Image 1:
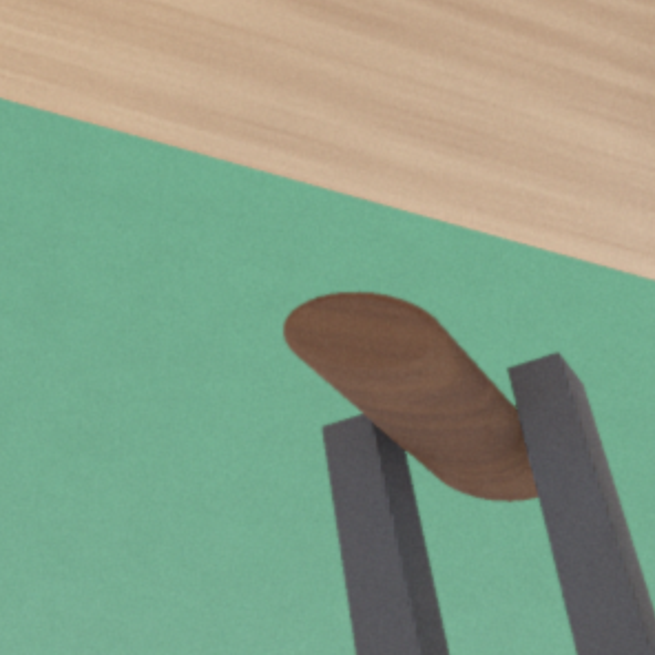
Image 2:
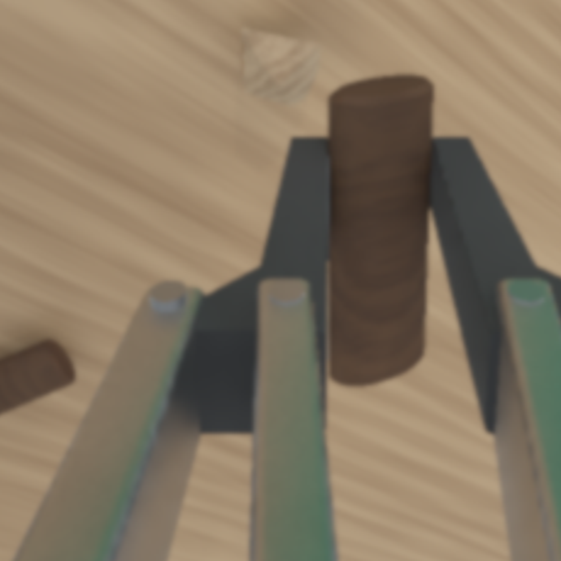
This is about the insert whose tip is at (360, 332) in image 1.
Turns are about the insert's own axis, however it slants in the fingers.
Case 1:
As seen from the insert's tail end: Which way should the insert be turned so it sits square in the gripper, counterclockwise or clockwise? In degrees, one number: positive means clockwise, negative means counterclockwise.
26

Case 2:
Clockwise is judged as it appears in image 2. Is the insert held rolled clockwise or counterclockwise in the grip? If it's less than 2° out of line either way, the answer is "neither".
Counterclockwise
